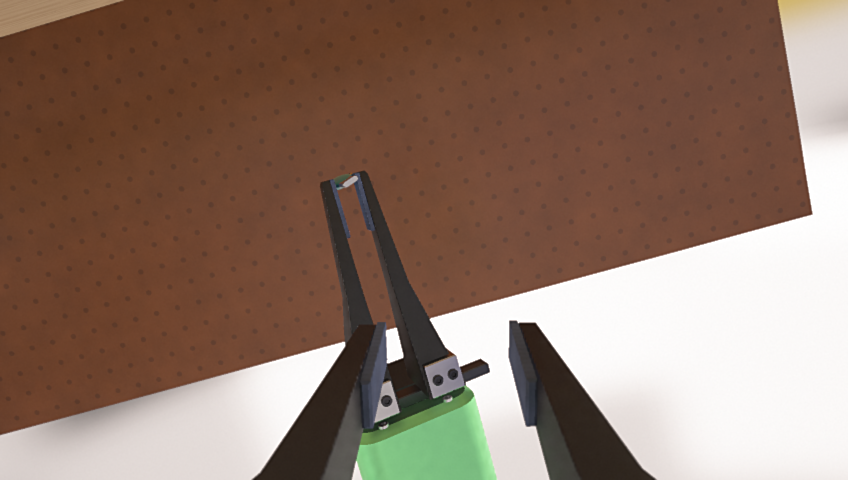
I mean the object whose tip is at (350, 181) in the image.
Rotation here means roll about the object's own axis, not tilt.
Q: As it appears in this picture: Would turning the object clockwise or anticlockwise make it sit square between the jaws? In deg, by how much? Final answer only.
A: 18° clockwise
